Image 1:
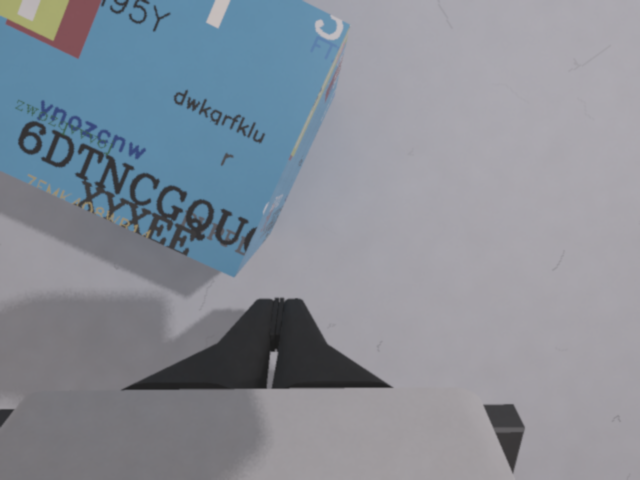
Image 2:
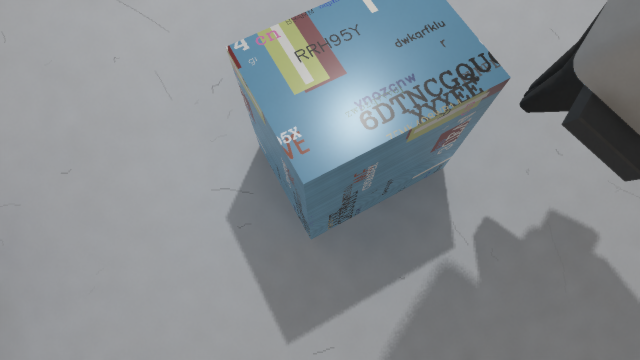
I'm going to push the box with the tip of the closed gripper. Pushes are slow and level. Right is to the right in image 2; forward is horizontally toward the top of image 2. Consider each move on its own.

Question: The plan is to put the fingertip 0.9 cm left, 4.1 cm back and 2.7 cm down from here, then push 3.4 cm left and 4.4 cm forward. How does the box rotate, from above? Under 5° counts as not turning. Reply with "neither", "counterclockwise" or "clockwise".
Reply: counterclockwise

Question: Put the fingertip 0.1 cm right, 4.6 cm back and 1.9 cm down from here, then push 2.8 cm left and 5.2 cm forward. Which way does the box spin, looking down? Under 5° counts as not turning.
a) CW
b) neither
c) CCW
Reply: c

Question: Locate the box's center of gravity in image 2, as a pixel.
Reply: [356, 119]

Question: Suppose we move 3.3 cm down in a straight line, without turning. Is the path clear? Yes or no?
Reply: Yes
